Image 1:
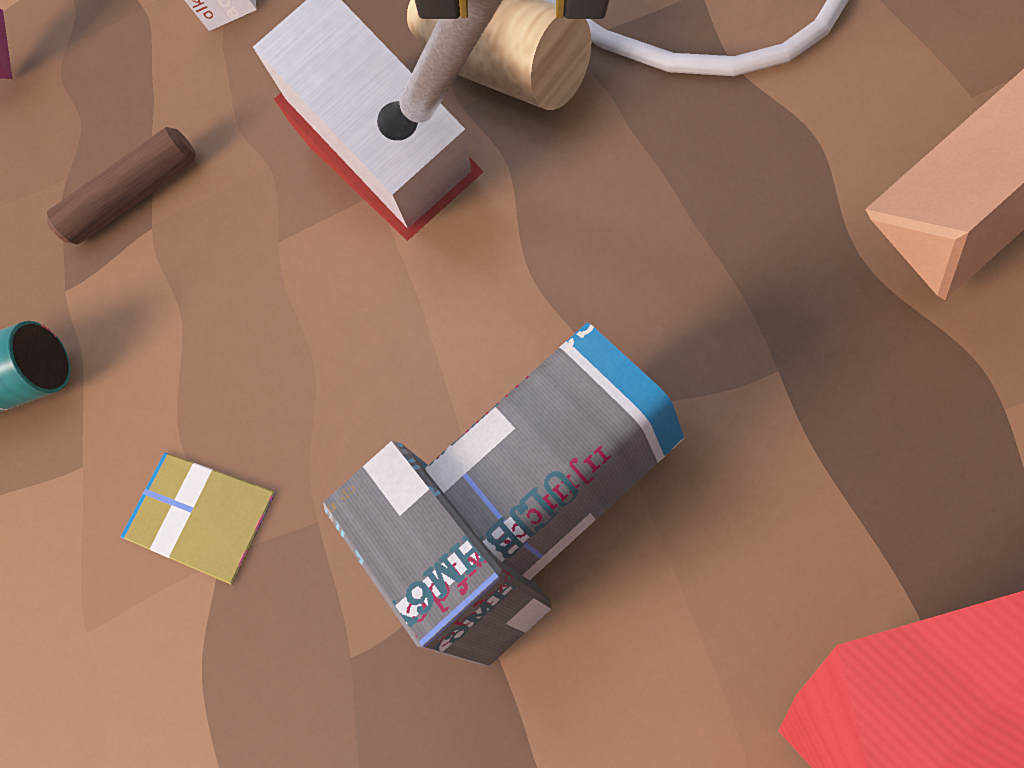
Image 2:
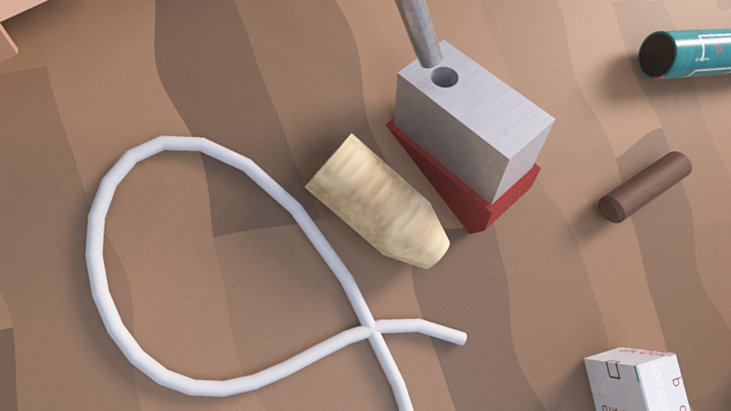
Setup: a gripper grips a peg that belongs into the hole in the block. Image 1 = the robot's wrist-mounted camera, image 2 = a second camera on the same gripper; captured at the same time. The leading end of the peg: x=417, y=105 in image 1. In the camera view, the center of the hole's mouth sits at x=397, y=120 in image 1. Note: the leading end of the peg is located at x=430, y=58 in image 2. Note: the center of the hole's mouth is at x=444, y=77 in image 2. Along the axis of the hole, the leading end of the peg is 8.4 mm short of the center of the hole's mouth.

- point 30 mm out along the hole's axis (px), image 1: x=375, y=57
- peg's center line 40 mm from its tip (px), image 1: x=470, y=8
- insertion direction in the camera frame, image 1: [0.00, 0.09, 1.00]
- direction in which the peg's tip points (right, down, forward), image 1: [-0.34, 0.10, 0.94]
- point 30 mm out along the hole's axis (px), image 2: x=457, y=3
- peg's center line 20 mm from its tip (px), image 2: x=414, y=12
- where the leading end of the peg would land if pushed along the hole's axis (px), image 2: x=427, y=77
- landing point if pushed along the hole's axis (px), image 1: x=421, y=120

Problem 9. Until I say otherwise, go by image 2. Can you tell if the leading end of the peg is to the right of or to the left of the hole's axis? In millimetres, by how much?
left, 5.5 mm

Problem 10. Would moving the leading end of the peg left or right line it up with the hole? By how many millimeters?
right, 5.5 mm

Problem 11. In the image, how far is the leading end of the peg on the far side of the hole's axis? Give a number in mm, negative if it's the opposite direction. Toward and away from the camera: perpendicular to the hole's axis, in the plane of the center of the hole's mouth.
-1.0

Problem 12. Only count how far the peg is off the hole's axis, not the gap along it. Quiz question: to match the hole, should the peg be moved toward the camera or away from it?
Away from it

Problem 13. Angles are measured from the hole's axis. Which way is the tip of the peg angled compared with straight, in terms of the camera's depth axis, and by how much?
Away from the camera, 5°

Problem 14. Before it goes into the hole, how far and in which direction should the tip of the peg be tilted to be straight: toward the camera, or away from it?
5° toward the camera
